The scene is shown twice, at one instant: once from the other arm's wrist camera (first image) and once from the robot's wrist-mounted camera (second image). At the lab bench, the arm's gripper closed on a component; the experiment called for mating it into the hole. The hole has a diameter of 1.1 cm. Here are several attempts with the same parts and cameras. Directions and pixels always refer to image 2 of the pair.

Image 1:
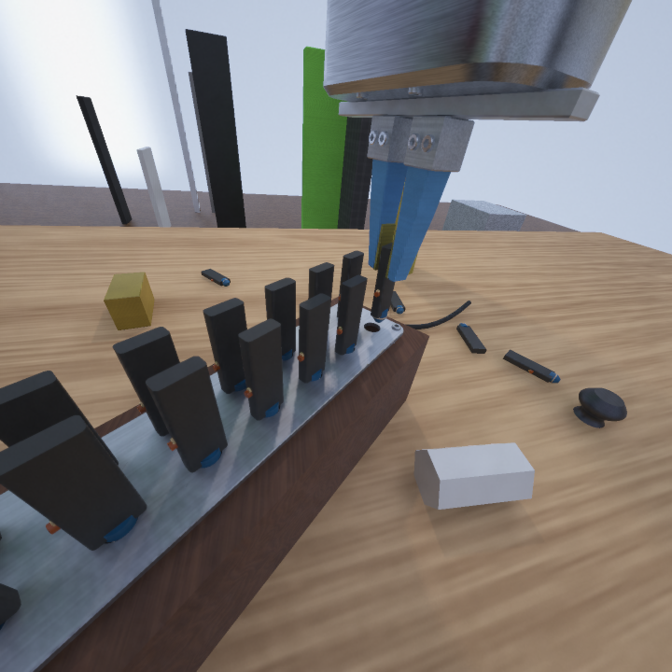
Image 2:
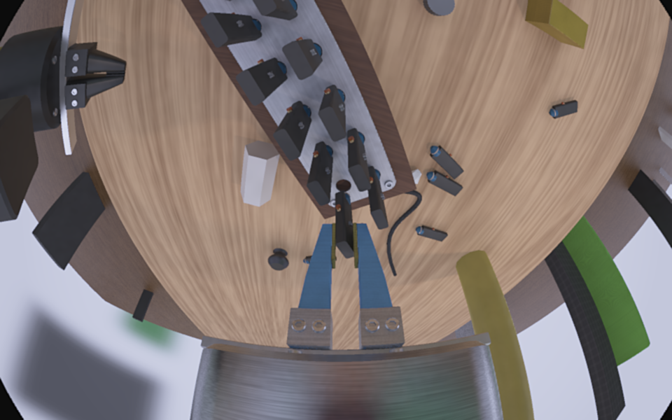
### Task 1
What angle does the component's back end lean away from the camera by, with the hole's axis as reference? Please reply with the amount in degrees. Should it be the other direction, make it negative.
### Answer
0.0
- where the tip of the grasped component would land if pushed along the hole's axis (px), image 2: (343, 190)

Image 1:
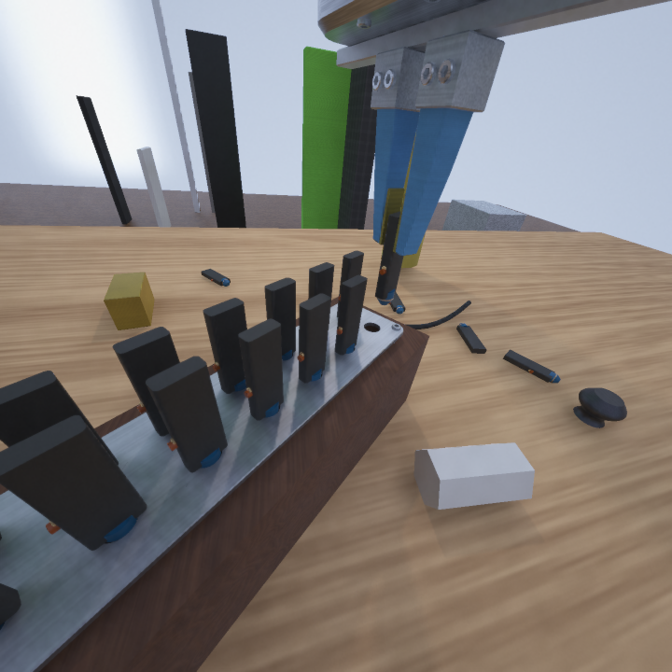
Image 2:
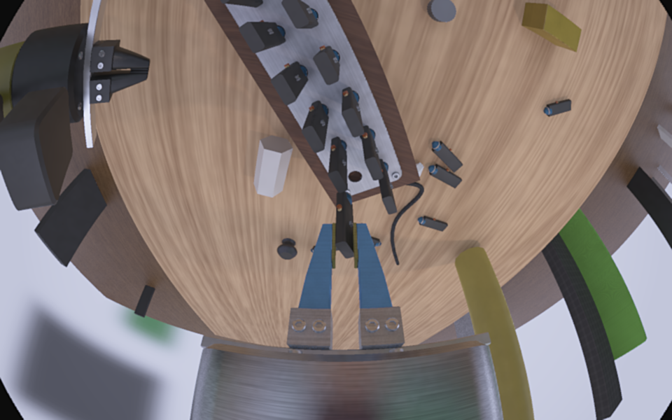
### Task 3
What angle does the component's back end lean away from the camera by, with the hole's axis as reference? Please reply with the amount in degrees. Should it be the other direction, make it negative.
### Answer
-1.0
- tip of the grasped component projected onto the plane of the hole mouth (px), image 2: (344, 174)

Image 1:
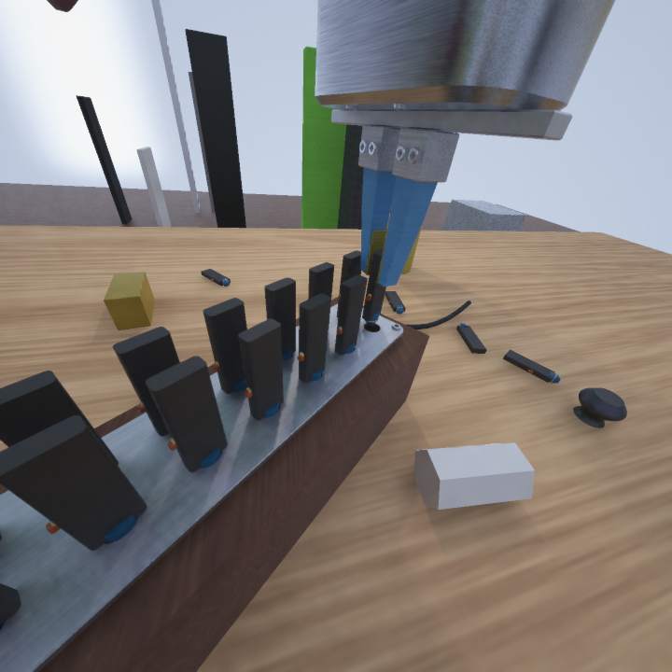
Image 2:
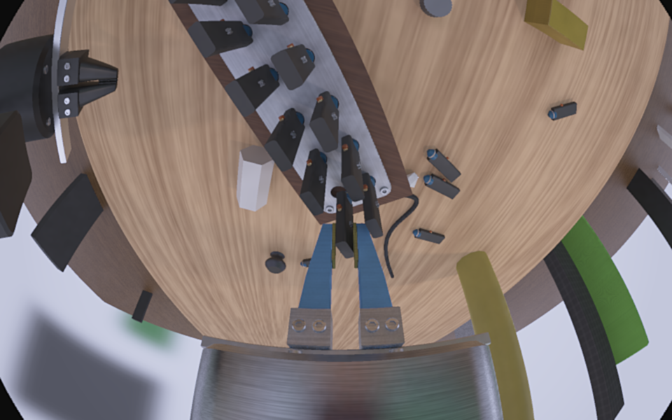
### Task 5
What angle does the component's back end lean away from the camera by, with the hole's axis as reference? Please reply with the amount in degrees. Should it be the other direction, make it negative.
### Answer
0.0
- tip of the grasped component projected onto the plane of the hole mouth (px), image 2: (344, 193)
